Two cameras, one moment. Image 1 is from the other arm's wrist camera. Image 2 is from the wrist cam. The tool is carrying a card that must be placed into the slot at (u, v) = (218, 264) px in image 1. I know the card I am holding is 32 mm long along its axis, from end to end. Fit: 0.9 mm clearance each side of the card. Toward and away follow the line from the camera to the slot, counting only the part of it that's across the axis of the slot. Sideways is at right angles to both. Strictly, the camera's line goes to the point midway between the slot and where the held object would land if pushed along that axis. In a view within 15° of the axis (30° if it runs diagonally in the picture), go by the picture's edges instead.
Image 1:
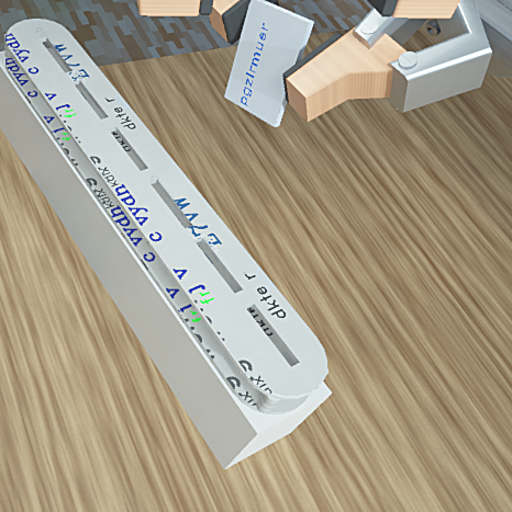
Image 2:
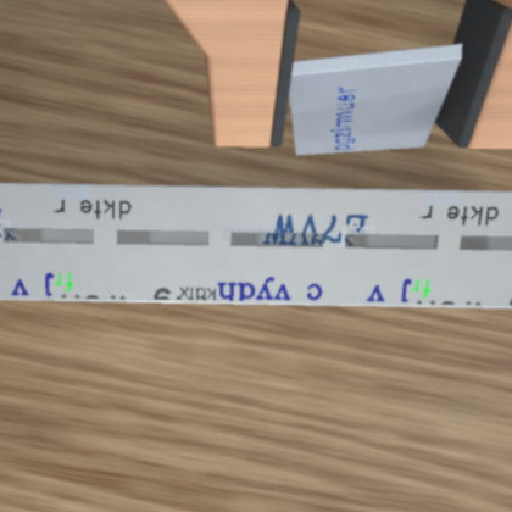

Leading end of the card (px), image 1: (250, 111)
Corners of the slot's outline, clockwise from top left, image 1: (194, 240), (202, 237), (243, 289), (234, 293)
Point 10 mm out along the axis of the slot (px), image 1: (226, 248)
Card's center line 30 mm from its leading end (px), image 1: (279, 15)
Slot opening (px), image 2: (391, 241)
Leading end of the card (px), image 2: (358, 146)
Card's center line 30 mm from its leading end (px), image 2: (370, 66)
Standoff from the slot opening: 45.7 mm
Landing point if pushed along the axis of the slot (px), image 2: (305, 181)
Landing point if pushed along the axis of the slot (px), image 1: (213, 203)

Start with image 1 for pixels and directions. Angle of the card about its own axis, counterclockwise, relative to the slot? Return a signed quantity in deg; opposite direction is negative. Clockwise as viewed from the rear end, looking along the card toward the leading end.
0

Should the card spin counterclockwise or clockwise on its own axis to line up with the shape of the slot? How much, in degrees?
0 degrees

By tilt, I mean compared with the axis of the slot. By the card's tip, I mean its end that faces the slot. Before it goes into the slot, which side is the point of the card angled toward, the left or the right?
It's angled toward the right.

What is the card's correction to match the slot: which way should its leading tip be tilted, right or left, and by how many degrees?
Left, 6 degrees

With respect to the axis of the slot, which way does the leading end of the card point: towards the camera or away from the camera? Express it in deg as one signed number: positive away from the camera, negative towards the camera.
-17

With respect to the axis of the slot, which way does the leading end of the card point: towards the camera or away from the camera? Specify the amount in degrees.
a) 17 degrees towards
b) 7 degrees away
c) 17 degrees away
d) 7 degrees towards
a

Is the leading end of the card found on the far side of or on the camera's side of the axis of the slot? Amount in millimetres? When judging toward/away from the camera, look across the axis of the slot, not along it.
Far side, 27.3 mm

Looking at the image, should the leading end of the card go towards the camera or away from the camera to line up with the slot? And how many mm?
Towards, 27.3 mm

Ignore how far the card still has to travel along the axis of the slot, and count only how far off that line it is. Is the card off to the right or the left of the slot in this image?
The left

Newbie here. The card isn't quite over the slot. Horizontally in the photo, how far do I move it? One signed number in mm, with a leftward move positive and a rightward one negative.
-11.0 mm
